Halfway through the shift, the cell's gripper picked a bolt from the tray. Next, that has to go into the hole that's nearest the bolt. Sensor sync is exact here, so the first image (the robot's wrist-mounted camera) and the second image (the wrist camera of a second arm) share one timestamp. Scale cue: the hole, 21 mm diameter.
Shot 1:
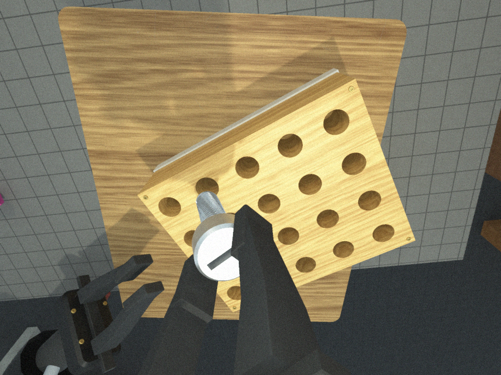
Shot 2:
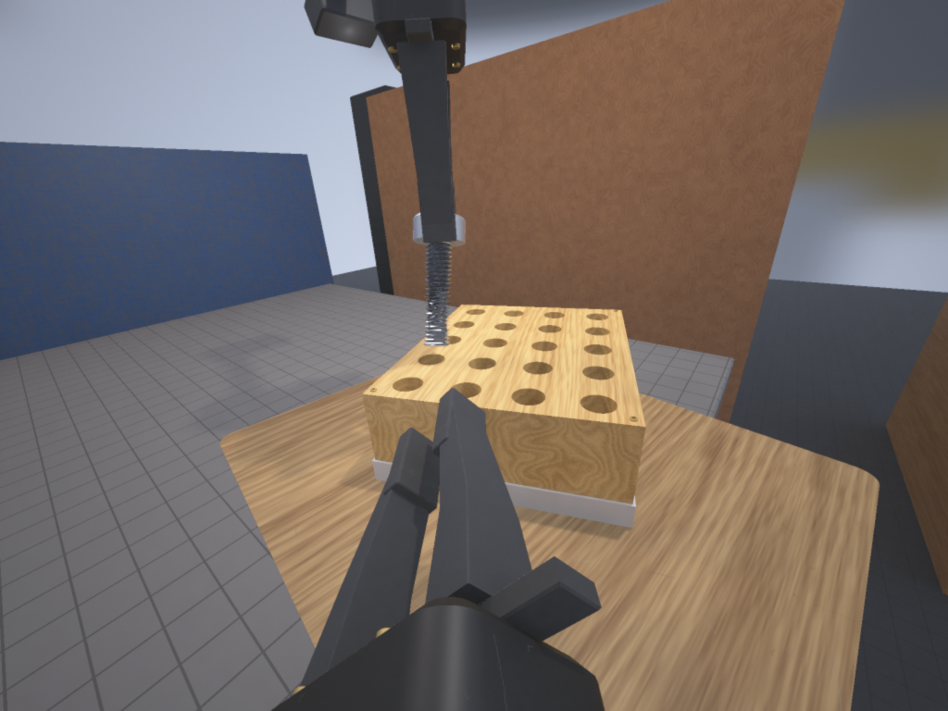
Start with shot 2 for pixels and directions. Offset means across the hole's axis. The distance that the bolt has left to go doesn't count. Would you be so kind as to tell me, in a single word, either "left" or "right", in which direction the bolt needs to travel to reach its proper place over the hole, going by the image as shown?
left
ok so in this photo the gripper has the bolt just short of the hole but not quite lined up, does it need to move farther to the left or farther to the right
farther to the left
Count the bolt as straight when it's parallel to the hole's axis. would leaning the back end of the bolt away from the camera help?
no
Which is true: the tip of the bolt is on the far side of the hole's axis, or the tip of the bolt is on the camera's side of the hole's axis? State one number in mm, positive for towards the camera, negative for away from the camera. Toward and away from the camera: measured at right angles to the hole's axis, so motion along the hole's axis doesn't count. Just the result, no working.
4
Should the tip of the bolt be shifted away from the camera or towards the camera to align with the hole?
away
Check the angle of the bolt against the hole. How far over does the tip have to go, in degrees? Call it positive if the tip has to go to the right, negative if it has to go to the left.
+7°
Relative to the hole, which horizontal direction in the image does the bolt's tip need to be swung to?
Right
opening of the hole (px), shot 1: (207, 188)
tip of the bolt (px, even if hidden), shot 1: (207, 201)
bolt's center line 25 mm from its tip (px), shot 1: (211, 211)
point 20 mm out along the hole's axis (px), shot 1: (203, 198)
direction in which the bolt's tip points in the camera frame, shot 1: [-0.27, -0.29, 0.92]
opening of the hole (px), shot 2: (431, 359)
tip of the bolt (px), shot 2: (436, 345)
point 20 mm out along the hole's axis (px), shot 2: (428, 335)
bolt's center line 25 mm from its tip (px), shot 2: (437, 312)
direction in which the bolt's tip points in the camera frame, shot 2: [-0.04, 0.99, 0.12]
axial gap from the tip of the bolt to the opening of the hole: 13 mm
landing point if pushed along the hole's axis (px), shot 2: (438, 360)
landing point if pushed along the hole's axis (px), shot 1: (209, 194)
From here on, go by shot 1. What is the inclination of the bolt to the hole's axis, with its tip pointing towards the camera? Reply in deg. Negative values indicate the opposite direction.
-13
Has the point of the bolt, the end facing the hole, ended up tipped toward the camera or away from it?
Away from it
